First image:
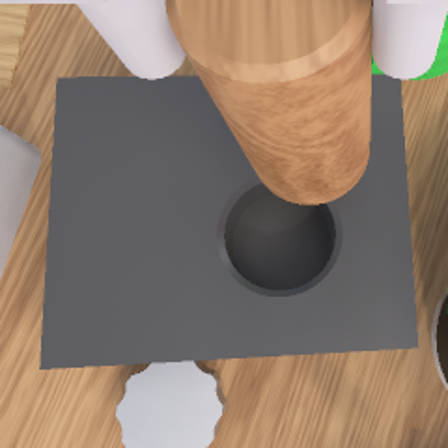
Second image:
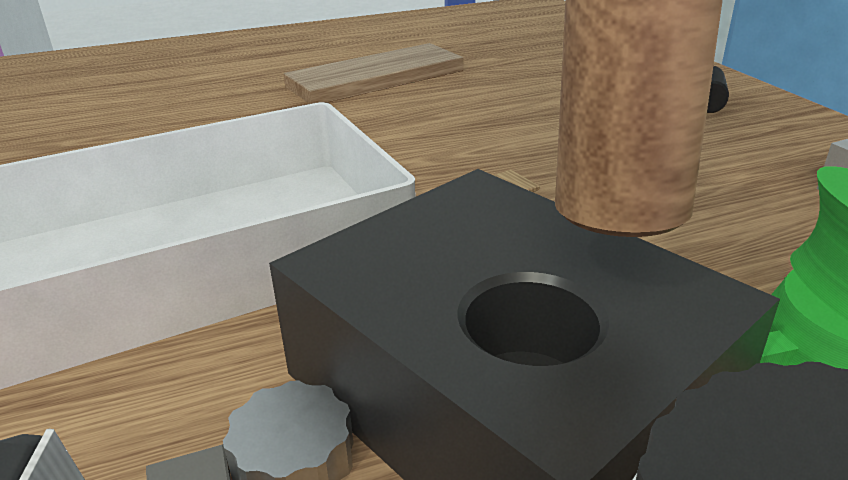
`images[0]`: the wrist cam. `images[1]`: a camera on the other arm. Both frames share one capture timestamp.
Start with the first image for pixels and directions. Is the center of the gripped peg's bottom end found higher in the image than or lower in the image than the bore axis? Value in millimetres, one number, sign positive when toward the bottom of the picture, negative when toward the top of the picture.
-20.1
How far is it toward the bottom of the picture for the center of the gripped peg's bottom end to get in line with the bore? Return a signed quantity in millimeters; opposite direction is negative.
20.1
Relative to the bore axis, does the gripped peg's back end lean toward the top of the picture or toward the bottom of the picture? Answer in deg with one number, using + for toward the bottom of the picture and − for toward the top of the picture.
-4.7
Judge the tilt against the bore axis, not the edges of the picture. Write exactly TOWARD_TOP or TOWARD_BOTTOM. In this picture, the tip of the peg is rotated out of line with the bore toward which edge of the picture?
TOWARD_BOTTOM
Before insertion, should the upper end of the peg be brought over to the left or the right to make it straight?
right
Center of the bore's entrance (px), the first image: (280, 233)
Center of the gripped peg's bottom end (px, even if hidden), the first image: (311, 149)
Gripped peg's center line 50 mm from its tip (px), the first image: (289, 66)
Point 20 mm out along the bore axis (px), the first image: (278, 225)
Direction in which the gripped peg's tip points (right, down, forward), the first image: [0.02, 0.30, 0.96]
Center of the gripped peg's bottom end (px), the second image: (621, 213)
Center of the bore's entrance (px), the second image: (532, 314)
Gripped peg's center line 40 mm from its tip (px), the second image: (637, 43)
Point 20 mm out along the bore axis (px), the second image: (537, 248)
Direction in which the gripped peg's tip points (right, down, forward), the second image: [0.03, 0.91, 0.41]
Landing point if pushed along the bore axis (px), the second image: (608, 298)
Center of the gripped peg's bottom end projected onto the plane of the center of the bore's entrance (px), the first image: (309, 169)
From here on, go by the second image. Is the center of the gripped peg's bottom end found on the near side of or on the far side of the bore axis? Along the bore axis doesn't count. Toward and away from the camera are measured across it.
Far side
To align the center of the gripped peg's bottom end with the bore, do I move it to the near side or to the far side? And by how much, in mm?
Near side, 11.3 mm
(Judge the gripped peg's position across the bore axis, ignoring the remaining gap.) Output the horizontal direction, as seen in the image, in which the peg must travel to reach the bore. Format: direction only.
left
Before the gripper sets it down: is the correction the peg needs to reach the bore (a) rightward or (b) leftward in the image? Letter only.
b
